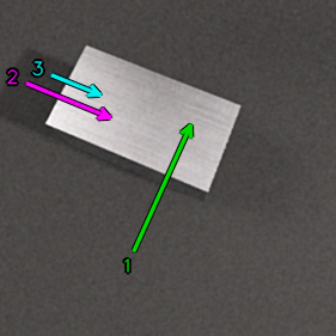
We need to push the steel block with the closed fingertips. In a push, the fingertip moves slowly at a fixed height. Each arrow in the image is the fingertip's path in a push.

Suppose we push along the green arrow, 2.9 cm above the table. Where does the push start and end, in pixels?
From (134, 250) to (190, 125)

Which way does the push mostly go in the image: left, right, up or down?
up

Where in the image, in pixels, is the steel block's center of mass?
(148, 127)

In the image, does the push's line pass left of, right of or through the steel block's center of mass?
Right of it

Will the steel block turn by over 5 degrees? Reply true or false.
true
